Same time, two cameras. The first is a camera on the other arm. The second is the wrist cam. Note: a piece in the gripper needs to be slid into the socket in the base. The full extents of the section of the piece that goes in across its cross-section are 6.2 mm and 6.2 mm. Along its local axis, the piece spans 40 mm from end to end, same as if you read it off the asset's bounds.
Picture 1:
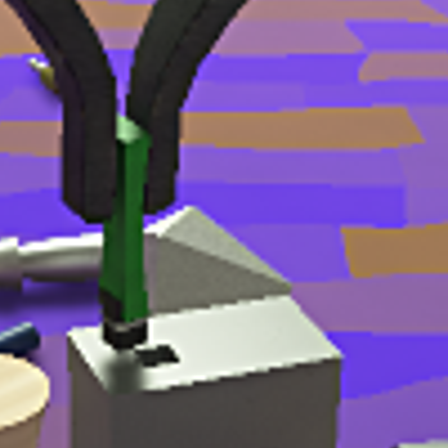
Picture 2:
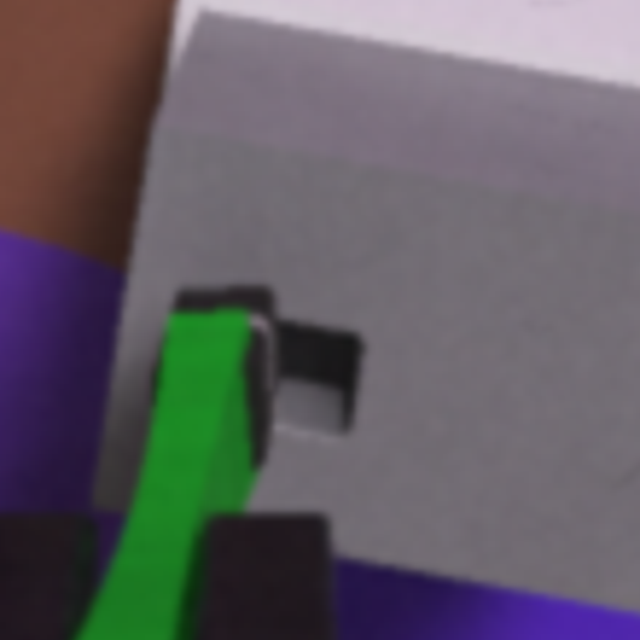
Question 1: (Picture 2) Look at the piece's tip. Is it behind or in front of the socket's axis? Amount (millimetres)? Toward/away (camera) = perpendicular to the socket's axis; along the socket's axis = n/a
In front, 2.9 mm
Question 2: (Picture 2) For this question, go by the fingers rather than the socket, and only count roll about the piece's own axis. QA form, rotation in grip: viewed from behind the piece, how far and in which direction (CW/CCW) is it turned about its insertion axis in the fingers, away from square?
5.1° CCW
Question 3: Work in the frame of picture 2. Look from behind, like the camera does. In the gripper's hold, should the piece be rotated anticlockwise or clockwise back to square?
It should be rotated clockwise by 5.1 degrees.
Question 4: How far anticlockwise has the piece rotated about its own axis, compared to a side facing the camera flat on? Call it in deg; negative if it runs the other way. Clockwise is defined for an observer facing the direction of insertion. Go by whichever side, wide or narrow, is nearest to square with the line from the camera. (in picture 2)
18.2
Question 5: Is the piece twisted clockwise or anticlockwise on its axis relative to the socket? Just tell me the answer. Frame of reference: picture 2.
Anticlockwise
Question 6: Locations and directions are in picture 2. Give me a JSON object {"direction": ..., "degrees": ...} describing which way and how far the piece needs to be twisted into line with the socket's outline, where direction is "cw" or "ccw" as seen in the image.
{"direction": "cw", "degrees": 14.1}
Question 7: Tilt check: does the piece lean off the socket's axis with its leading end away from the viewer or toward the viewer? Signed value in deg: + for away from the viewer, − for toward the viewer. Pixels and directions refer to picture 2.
-3.8
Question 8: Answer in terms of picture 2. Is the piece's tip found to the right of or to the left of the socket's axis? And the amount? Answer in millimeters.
Left, 5.1 mm
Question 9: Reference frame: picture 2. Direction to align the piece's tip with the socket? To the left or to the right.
Right
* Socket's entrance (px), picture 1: (157, 356)
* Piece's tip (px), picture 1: (123, 341)
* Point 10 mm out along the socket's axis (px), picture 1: (157, 304)
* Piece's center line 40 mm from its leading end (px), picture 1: (122, 128)
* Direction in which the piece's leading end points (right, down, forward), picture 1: [-0.04, 0.82, 0.57]
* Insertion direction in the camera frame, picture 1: [-0.03, 0.86, 0.51]
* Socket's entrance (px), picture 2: (305, 378)
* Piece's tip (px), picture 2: (228, 334)
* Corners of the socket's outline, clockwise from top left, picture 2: (262, 317), (365, 336), (348, 440), (245, 421)
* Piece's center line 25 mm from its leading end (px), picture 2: (170, 577)
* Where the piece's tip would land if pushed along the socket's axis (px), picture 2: (231, 318)
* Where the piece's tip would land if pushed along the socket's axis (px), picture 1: (123, 353)
